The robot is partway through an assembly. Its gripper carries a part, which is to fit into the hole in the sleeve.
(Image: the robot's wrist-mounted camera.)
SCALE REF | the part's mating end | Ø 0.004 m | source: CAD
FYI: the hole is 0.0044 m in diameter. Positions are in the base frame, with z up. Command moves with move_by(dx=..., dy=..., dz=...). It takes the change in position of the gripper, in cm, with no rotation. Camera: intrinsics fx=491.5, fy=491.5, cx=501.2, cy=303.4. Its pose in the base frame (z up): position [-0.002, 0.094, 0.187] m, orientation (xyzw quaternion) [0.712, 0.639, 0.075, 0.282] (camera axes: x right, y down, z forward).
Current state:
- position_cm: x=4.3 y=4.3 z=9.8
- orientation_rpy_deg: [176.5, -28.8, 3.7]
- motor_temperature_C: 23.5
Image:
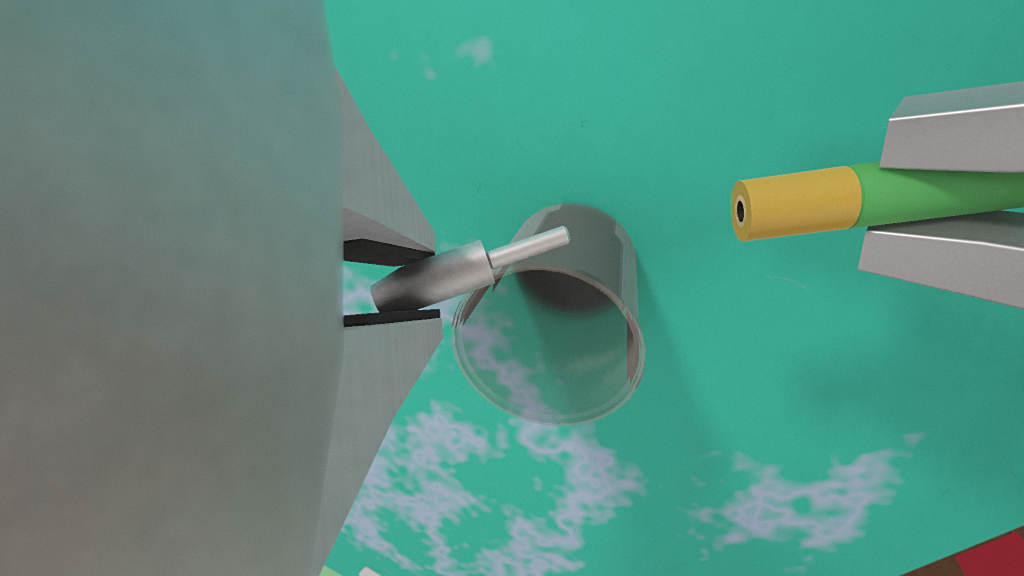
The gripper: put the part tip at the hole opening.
move_by(dx=0.0, dy=3.4, dz=-0.6)
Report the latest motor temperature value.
23.5 C
